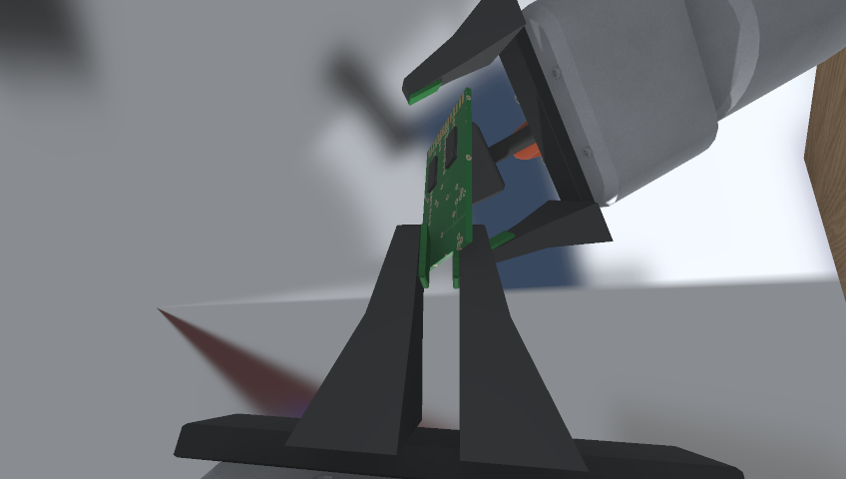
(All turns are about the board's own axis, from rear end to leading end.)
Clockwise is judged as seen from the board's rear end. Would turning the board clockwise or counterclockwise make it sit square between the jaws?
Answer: Counterclockwise
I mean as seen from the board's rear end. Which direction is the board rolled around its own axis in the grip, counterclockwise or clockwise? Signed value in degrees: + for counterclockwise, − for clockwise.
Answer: -26
